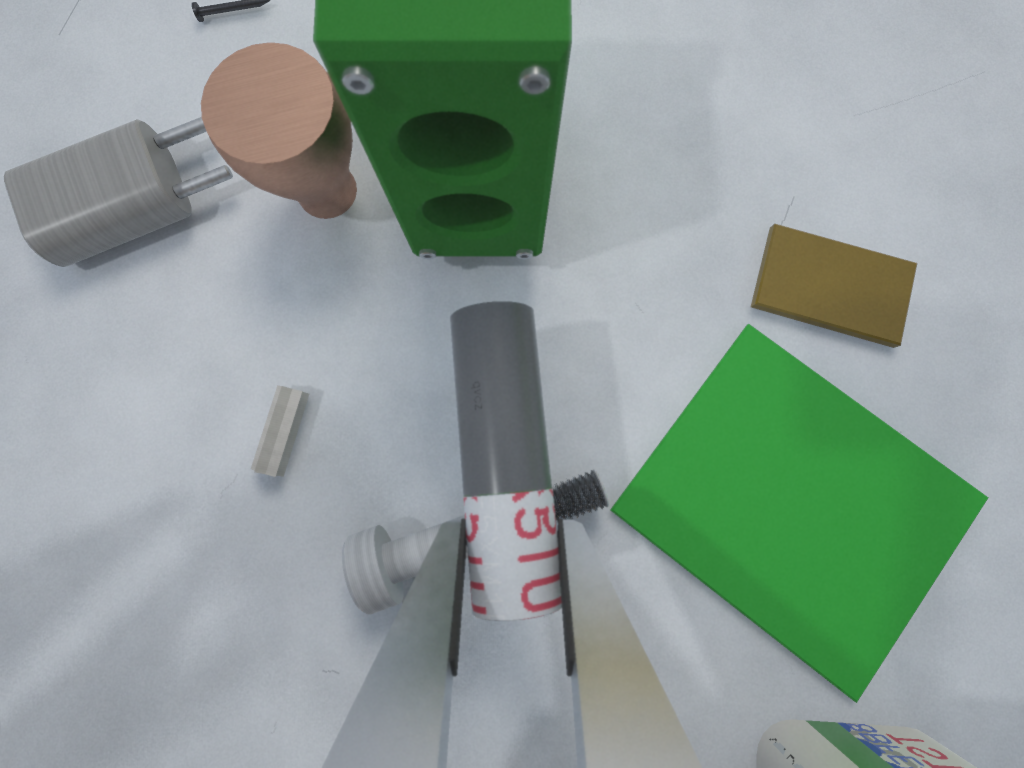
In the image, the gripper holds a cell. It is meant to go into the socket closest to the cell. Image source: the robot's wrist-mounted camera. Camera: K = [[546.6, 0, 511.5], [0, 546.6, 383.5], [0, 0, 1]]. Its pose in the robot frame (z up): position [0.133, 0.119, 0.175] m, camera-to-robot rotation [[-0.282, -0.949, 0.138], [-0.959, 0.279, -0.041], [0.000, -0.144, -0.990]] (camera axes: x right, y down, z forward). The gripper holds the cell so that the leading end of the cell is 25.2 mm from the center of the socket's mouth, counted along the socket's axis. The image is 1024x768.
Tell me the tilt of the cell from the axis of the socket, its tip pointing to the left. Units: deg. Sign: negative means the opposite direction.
5
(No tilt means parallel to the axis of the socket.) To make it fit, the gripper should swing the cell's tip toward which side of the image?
Right
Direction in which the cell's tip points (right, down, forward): [-0.09, -0.98, 0.17]
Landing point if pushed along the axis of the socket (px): [492, 218]
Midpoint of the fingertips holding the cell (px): [512, 527]
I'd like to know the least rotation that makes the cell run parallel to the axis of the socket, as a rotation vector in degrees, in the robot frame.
[0, -1, -5]
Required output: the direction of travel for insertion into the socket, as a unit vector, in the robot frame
[0.96, -0.28, 0.00]
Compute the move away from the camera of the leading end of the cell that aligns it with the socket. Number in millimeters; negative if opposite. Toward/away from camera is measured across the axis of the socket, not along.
0.4
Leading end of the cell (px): [491, 314]
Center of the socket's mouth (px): [467, 218]
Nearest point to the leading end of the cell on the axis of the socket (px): [466, 314]
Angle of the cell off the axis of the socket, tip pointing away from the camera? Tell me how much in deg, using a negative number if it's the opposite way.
2
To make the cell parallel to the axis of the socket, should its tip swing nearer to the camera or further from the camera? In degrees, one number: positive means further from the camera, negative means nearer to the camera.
-2
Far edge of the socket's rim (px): [468, 237]
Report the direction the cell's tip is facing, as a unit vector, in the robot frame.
[0.98, -0.19, -0.02]
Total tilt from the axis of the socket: 5°
